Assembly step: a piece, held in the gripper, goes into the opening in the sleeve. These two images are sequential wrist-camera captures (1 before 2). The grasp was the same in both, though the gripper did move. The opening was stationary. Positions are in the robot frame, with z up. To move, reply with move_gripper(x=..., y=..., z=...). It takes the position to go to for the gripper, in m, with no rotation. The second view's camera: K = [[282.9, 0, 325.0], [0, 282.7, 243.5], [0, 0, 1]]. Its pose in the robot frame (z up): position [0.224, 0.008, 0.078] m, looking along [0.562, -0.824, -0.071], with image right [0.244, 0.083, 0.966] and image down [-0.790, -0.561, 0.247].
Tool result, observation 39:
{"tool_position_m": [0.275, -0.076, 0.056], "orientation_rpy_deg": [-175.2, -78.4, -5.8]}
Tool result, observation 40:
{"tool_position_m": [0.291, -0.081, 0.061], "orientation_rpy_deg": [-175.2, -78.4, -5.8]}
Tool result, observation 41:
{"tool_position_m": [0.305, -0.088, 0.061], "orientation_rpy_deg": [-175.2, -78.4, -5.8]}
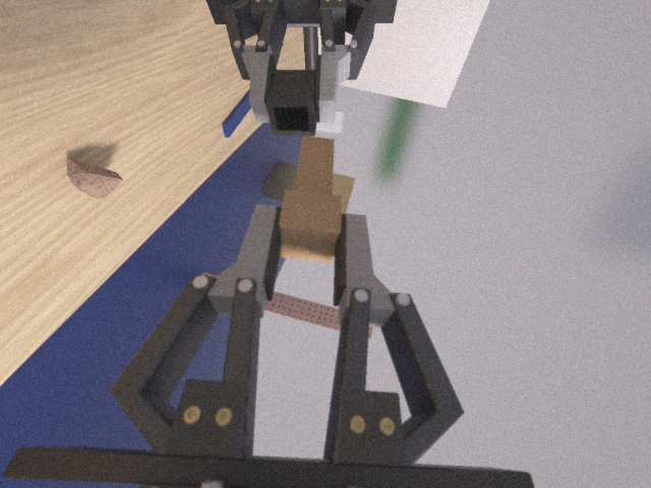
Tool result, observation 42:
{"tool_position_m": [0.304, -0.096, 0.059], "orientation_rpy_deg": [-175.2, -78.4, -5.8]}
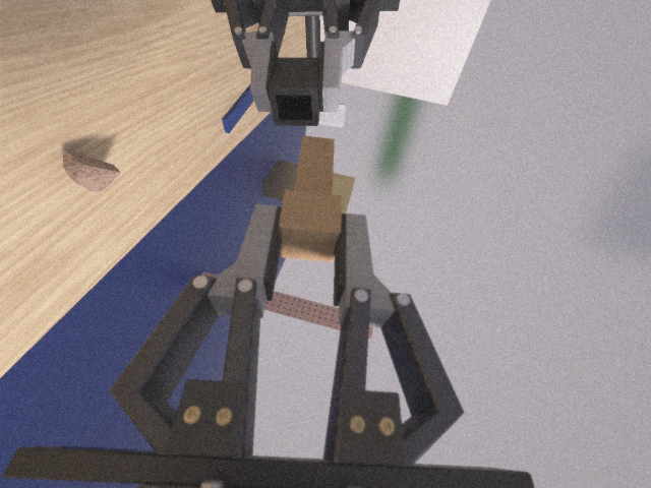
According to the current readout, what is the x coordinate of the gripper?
0.304 m
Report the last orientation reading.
[-175.2, -78.4, -5.8]
